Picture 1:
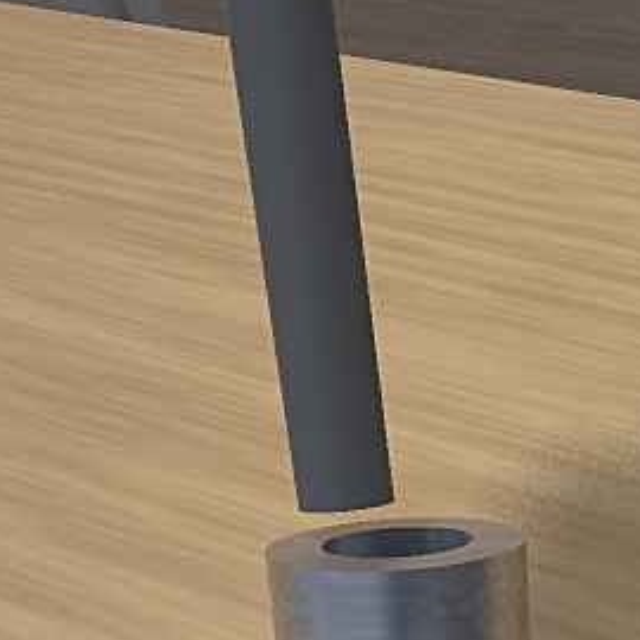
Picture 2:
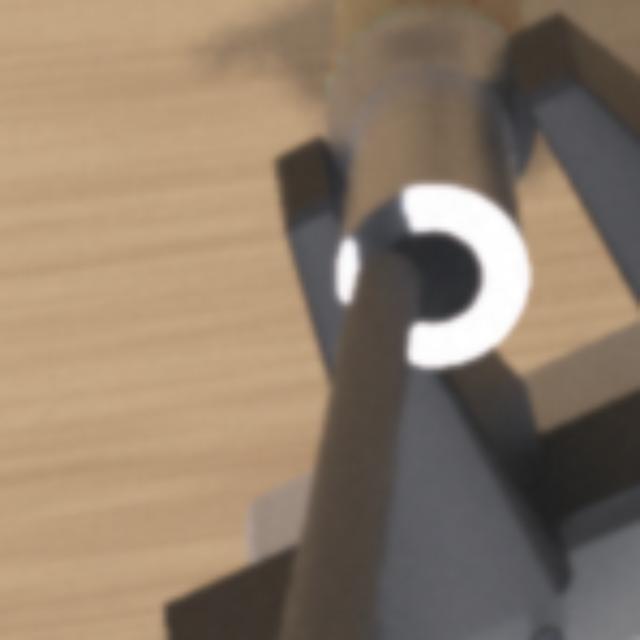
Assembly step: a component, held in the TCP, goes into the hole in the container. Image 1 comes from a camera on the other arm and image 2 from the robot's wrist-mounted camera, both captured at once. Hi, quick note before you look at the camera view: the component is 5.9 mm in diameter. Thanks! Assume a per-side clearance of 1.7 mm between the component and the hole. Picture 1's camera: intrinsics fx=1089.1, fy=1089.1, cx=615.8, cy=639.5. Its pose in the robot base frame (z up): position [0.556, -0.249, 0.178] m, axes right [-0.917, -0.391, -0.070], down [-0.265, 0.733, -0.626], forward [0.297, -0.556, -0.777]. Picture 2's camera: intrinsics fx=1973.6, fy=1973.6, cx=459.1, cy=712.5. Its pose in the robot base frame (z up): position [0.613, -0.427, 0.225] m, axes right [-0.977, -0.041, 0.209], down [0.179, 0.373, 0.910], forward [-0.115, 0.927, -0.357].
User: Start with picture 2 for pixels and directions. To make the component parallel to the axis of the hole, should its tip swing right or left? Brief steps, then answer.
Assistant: Tip at (385, 284)
50 mm back along its center line: (333, 610)
If it were straight, that would be at (373, 610)
The difference has a component of 39.9 px left
At about 15.74 px/mm, that's 39.9 / 15.74 = 2.5 mm
Its back end leans asin(2.5 / 50) = 3° that way, so its tip points right
So: Left
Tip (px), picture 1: (347, 504)
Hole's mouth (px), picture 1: (398, 541)
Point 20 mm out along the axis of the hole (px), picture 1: (369, 192)
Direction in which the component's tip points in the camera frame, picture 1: [0.07, 0.96, 0.27]
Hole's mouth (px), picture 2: (433, 277)
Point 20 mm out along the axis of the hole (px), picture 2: (434, 385)
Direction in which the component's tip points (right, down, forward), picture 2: [0.04, -0.59, 0.81]
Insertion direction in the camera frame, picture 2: [-0.01, -0.59, 0.81]
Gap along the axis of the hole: 2.0 mm
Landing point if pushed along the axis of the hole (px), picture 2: (386, 274)
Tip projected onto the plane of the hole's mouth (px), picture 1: (350, 536)
